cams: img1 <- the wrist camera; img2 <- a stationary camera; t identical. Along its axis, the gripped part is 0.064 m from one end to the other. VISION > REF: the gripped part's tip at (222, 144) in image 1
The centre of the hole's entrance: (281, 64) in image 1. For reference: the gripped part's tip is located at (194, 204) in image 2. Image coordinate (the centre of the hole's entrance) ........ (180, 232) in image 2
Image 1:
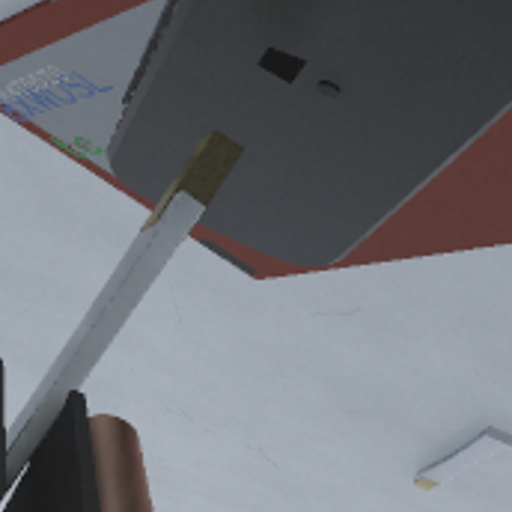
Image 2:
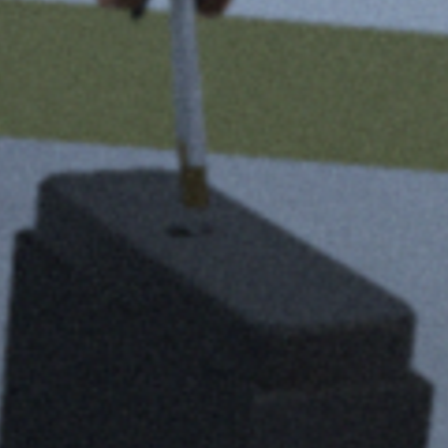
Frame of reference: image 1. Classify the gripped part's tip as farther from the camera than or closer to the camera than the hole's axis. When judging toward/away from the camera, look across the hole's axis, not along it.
farther
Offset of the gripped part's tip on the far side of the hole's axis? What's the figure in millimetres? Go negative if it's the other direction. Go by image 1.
6.0
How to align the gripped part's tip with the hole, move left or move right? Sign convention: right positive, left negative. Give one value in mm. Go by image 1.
2.1
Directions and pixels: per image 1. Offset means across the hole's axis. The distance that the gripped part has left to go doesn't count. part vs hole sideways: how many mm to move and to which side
2.1 mm, right
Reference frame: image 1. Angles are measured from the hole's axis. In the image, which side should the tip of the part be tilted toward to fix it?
Left
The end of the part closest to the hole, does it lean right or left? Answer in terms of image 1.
It leans right.
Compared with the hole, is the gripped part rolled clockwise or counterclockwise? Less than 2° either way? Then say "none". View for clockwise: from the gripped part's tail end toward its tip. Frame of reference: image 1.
clockwise
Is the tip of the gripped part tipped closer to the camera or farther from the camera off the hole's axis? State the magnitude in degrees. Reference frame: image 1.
farther, 1°
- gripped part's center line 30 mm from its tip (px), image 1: (28, 431)
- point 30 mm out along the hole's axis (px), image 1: (146, 387)
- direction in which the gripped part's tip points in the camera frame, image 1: [0.56, -0.77, 0.32]
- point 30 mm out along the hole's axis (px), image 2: (198, 30)
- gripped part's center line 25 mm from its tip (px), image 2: (183, 36)
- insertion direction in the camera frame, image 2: [-0.10, 0.97, 0.23]
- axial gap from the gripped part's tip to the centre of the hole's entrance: 6.1 mm
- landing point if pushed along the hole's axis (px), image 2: (190, 245)
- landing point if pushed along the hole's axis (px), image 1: (246, 84)
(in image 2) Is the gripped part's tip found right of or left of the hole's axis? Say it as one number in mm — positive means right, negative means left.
1.7
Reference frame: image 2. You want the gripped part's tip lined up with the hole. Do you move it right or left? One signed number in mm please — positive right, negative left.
-1.7
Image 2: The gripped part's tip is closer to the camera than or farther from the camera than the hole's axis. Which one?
closer
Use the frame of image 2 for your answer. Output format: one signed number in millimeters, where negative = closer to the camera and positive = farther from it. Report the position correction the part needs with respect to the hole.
6.1
